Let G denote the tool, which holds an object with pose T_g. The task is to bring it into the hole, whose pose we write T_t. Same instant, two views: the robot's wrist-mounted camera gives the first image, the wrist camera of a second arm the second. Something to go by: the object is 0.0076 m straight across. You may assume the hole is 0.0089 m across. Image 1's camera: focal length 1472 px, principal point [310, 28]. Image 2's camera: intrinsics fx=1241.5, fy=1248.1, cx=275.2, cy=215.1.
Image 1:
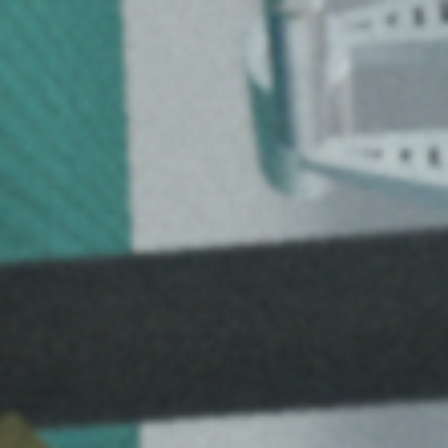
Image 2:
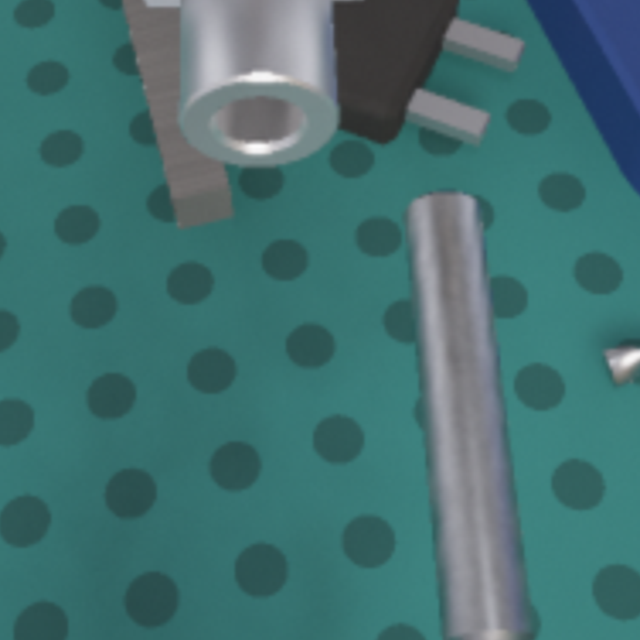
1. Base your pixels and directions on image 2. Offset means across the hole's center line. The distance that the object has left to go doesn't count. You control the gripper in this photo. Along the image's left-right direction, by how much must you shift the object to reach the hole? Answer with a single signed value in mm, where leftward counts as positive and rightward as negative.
+18 mm
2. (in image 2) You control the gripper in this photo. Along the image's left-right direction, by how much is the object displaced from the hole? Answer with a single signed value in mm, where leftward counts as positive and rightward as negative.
-18 mm
